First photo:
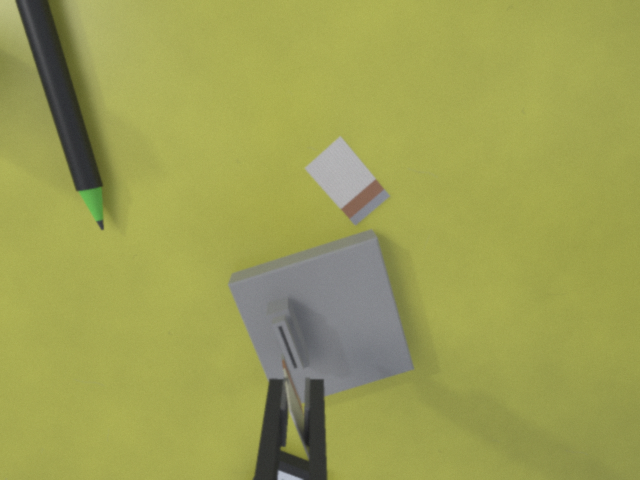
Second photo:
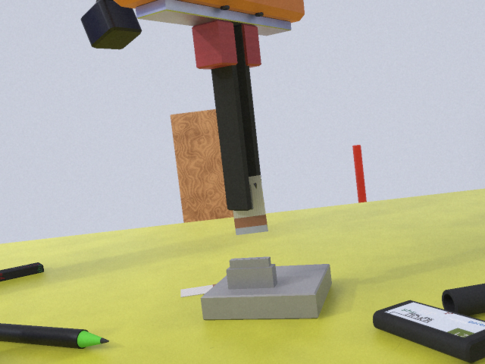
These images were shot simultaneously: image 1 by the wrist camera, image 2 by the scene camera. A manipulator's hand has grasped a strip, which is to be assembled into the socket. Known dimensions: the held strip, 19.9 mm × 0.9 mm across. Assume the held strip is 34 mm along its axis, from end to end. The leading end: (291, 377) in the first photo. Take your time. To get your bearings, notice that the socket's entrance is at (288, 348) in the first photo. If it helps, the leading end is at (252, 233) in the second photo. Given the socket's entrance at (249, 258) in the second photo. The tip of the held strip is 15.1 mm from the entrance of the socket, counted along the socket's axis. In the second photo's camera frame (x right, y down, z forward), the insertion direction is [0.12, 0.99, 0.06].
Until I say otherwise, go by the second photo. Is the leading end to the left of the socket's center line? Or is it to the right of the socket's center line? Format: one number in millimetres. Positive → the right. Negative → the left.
3
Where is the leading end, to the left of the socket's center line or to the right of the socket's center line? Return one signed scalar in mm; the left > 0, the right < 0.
-3
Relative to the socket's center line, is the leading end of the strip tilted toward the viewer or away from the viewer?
toward
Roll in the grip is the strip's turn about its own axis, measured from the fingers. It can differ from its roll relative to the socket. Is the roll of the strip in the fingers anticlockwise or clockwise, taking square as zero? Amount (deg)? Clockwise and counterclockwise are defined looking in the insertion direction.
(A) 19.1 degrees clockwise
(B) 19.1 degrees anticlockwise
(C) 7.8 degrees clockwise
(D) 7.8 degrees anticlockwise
B
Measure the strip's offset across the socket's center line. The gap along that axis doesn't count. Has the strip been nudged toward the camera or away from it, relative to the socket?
Toward it
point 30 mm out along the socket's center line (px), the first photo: (287, 396)
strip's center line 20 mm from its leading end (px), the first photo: (296, 410)
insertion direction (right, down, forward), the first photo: [-0.06, -0.30, 0.95]
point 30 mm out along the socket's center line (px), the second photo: (243, 209)
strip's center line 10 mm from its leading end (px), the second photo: (249, 216)
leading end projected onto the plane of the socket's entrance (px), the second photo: (255, 258)
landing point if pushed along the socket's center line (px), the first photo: (291, 354)
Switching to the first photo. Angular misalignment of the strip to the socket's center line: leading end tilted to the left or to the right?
left
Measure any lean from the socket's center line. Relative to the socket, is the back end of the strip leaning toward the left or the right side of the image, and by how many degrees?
Toward the right side, 5.1 degrees
